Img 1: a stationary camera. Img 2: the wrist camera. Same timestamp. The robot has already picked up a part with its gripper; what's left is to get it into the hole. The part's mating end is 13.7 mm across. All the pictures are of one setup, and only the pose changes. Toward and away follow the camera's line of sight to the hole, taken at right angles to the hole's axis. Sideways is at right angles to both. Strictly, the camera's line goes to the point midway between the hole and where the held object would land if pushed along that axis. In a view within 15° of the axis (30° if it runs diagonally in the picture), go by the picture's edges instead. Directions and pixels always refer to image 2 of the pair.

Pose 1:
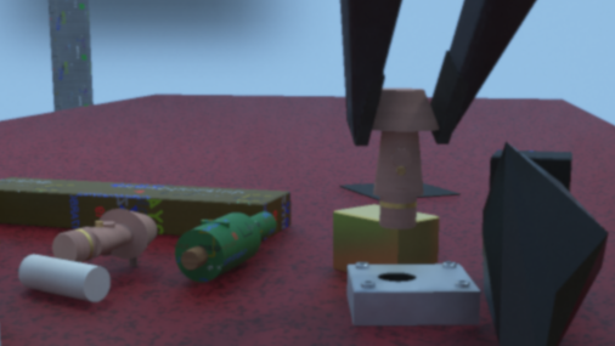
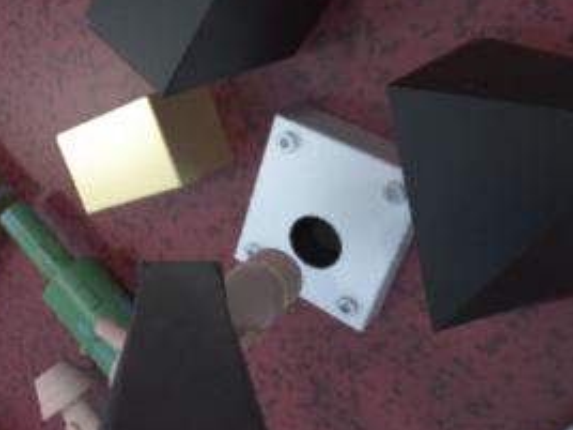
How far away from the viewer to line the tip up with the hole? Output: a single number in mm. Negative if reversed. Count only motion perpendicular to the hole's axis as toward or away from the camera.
-0.1

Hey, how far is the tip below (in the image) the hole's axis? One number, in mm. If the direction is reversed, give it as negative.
0.0

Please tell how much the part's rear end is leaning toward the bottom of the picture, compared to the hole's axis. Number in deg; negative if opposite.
0

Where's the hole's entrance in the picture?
(314, 242)

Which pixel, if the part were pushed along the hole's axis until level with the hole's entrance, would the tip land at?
(314, 242)

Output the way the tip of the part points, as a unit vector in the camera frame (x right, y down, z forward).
[0.59, -0.29, 0.75]

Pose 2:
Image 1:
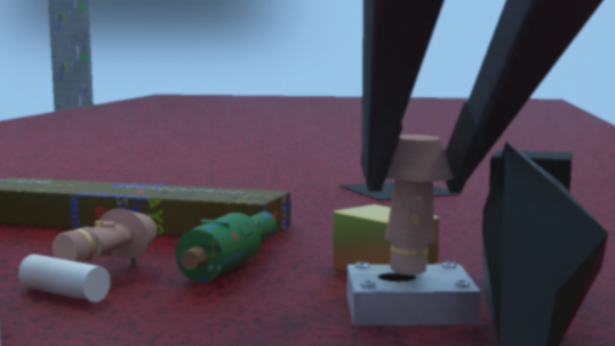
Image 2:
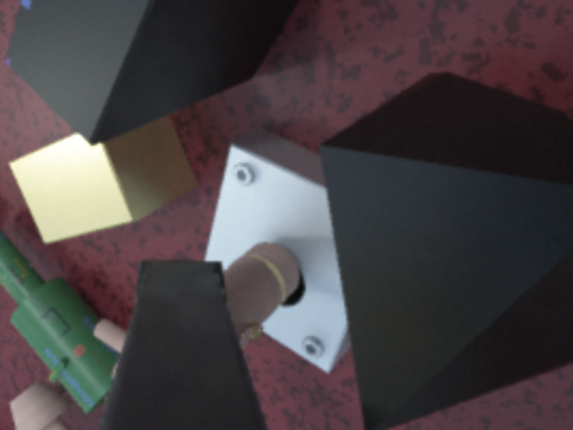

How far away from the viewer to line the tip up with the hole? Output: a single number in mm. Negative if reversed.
3.5

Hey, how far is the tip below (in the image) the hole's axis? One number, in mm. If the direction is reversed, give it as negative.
-2.6

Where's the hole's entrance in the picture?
(277, 279)

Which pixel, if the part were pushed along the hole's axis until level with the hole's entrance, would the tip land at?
(278, 263)

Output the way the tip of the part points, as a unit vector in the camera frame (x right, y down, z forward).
[0.56, -0.33, 0.76]

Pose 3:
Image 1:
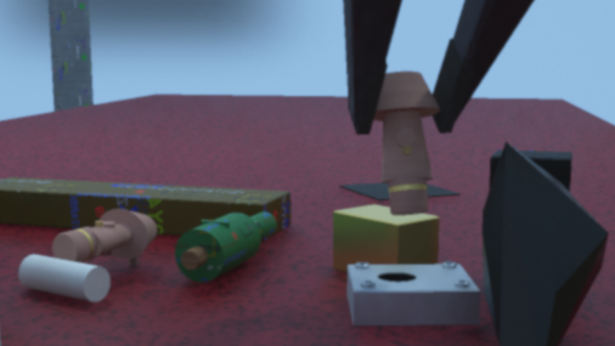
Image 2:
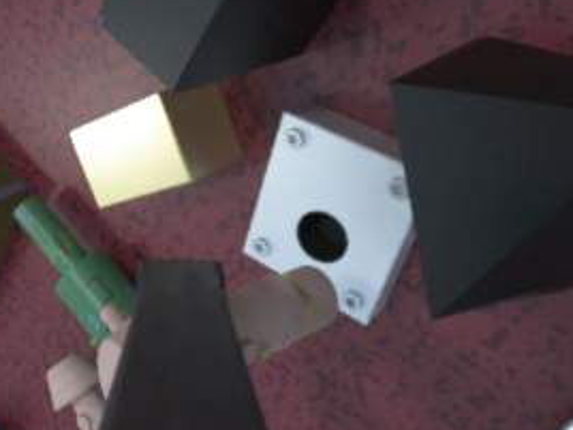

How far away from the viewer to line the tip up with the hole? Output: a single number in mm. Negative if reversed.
7.1

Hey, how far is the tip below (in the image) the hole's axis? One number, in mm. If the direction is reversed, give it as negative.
9.2

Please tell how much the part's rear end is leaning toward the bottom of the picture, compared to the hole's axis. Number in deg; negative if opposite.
-14

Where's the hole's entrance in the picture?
(321, 237)

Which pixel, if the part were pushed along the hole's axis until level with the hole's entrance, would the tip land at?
(364, 249)

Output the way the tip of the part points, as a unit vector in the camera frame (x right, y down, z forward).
[0.82, -0.21, 0.54]

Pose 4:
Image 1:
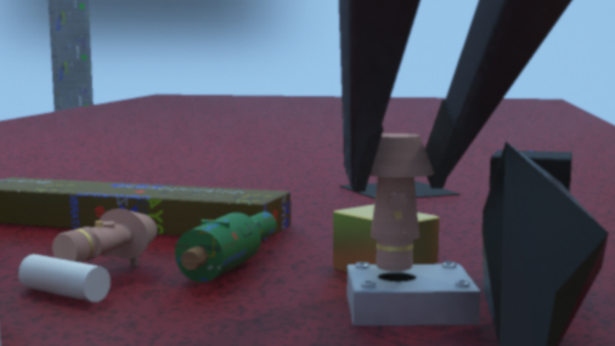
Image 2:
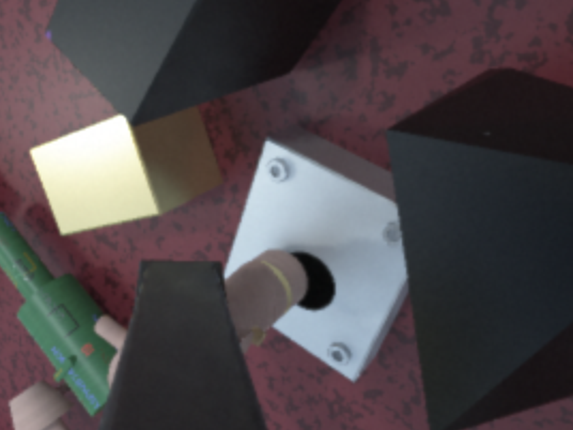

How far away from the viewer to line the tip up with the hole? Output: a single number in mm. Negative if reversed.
-2.4

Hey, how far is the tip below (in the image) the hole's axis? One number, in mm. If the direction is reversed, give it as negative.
-4.5

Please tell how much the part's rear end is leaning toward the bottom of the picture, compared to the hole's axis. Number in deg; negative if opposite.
0

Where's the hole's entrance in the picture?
(305, 281)

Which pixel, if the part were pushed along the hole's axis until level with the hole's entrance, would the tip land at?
(286, 271)

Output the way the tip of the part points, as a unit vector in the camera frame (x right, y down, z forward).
[0.61, -0.29, 0.74]

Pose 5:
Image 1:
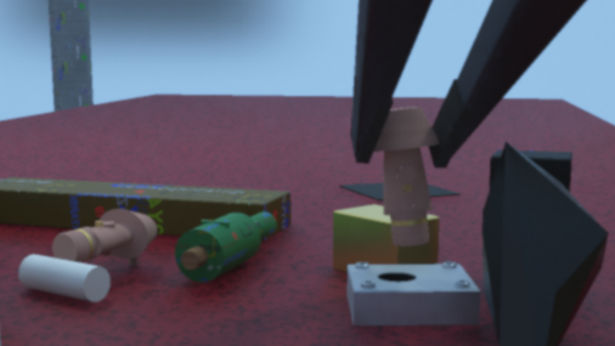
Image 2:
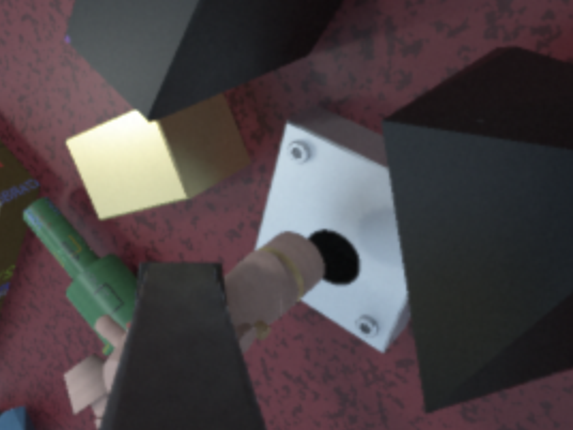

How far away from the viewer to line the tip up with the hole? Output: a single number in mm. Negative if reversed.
3.9

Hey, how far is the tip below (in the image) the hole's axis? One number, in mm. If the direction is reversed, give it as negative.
-4.7

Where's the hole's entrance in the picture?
(332, 257)

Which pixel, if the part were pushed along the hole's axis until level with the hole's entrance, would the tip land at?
(327, 234)

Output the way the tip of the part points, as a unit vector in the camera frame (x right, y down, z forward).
[0.71, -0.42, 0.57]
